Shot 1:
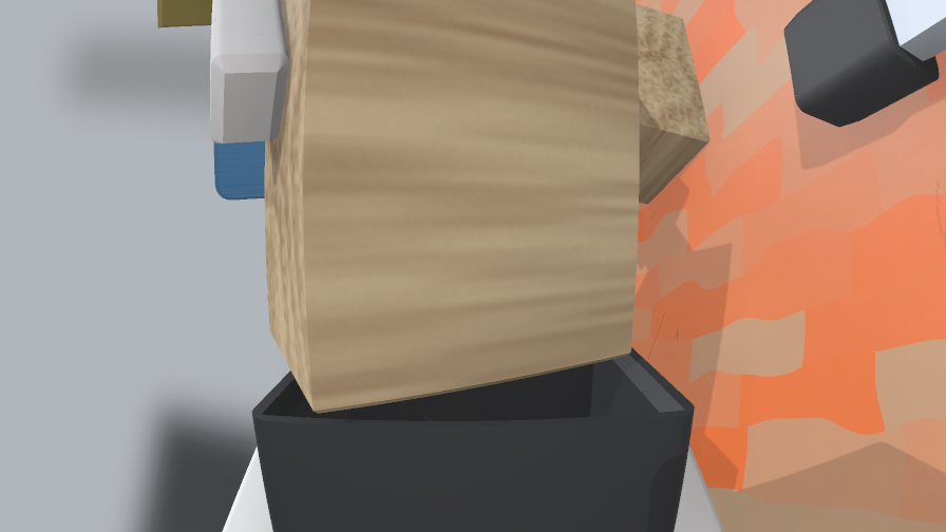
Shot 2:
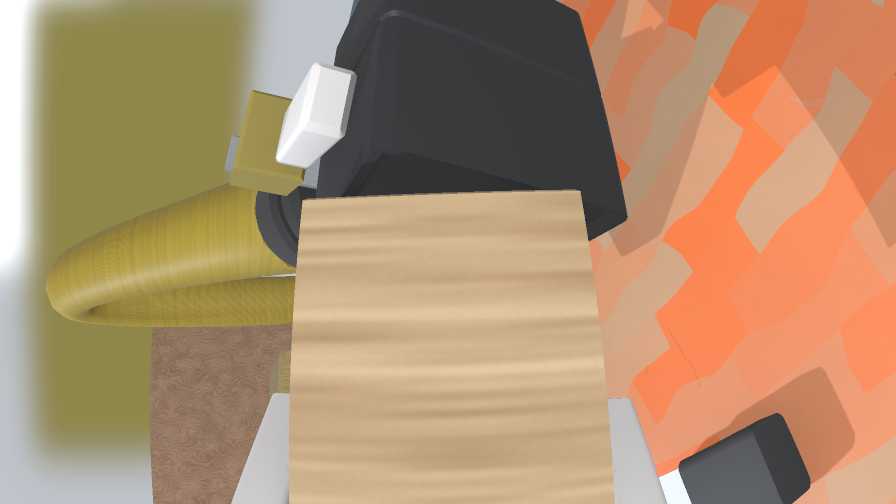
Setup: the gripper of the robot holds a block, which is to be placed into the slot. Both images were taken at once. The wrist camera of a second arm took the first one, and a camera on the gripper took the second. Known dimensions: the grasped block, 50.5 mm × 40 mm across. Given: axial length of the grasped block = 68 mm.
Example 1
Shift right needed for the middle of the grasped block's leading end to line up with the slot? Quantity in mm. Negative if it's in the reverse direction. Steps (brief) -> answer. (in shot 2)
Leading end at (443, 236), slot at (463, 233)
Gap along the axis ≈ 2.4 mm
Pushed straight in, it lands at (442, 226)
Its miss has a component of 20.2 px left
Scale that way ≈ 4.54 px/mm
Offset = 20.2 / 4.54 = 4.4 mm
Answer: 4.4
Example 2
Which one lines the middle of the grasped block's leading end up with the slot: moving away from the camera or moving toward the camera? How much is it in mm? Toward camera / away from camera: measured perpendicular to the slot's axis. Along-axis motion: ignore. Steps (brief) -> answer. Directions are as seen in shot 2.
Shot 2: leading end at (443, 236), slot at (463, 233)
Shot 1: leading end at (436, 348), slot at (472, 364)
Let g be the gap along the axis, d the offset away from shot 2's camera, and s the offset to the right in shot 2
s ≈ -4.4 mm
In shot 2 it looks 0.4 mm out along the axis: 0.91 g + 0.41 d + 0.01 s = 0.4
In shot 1 it looks 2.8 mm out along the axis: 0.95 g - 0.27 d + 0.15 s = 2.8
Solving: g = 2.4 mm, d = -4.3 mm
Answer: away, 4.3 mm
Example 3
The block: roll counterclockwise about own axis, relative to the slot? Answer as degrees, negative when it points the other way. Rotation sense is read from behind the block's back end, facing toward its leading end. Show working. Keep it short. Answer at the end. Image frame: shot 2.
Across its leading end, its midline runs from (330, 240) to (555, 232)
Matched to the slot, that would run from (331, 216) to (534, 252)
So it's rolled about 28° counterclockwise
Answer: 28
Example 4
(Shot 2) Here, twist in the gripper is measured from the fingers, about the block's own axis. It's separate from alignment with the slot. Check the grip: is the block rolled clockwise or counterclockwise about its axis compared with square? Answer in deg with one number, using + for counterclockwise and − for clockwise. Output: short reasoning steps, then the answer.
Across its leading end, its midline runs from (330, 240) to (555, 232)
Square in the fingers, that would run from (330, 240) to (555, 232)
So it's rolled about 0°
Answer: 0
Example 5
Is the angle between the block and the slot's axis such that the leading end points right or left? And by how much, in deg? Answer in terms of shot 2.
left, 1°
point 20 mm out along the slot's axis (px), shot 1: (471, 244)
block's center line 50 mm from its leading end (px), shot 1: (438, 47)
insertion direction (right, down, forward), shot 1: [0.01, 0.99, 0.12]
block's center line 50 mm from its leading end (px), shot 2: (451, 478)
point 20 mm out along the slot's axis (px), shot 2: (466, 320)
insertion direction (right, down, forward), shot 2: [-0.02, -0.92, 0.39]
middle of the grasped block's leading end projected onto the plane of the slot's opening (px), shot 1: (436, 361)
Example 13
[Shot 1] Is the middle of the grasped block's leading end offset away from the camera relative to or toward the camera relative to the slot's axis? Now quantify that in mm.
away, 1.8 mm
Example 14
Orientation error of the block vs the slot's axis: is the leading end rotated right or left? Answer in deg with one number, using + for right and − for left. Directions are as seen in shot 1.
-1
